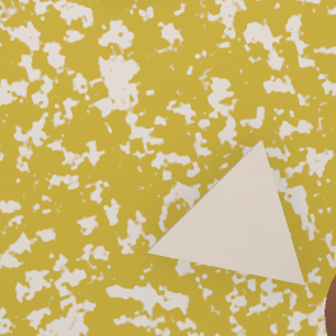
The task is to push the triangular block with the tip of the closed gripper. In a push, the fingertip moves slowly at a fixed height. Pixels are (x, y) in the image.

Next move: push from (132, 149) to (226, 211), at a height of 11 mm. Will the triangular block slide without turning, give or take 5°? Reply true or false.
true
